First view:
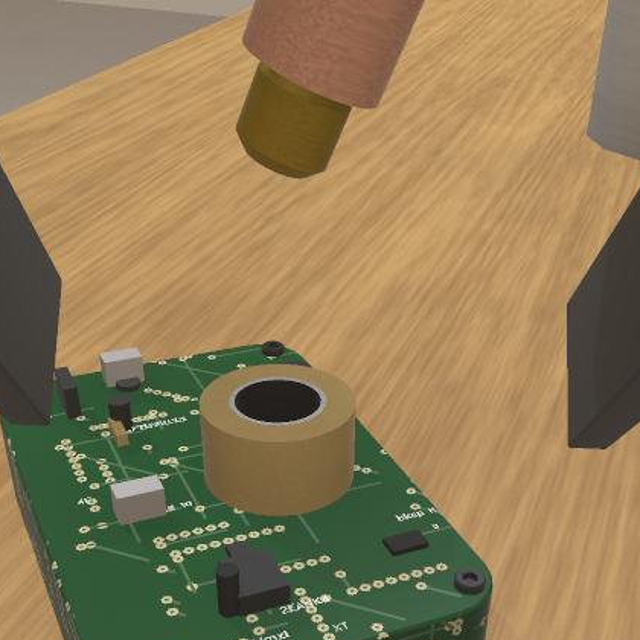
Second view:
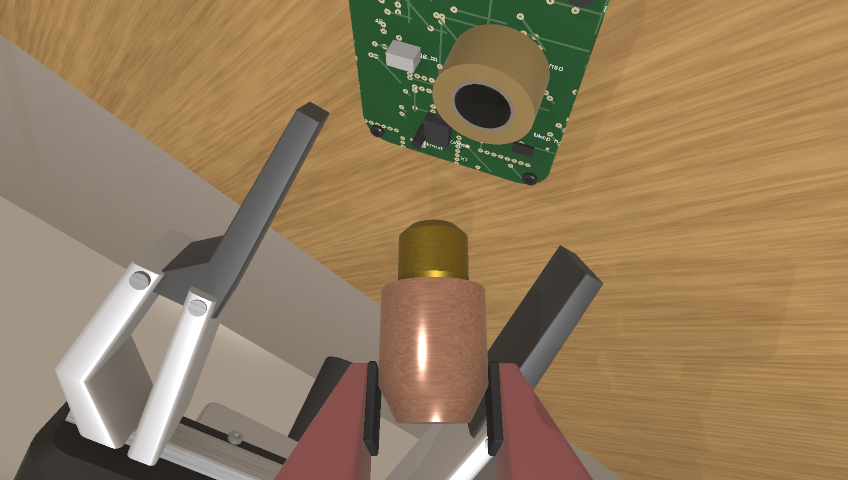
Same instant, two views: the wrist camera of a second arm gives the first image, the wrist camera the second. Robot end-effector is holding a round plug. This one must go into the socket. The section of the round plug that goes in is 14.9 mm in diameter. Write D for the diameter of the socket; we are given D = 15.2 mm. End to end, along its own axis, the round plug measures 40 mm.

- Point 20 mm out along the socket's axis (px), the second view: (456, 165)
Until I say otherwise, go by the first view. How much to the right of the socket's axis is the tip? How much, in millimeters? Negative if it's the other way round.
0.4
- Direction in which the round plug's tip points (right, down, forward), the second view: [0.00, -0.94, 0.35]
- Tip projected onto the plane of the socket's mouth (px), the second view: (489, 100)
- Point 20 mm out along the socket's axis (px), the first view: (275, 292)
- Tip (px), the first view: (276, 160)
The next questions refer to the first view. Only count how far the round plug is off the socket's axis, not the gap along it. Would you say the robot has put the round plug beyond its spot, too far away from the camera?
Yes
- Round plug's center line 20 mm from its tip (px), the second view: (433, 319)
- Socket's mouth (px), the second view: (482, 107)
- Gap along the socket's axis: 40.0 mm
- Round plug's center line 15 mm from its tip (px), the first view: (314, 64)
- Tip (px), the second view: (433, 228)
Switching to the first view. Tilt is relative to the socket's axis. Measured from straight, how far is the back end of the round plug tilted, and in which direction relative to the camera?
2°, toward the camera
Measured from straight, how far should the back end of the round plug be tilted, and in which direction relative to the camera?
2°, away from the camera
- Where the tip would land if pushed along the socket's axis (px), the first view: (280, 391)
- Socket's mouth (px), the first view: (277, 400)
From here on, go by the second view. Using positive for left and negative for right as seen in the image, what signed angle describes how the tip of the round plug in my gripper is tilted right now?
22°
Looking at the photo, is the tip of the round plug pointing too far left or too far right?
It's pointing too far left.
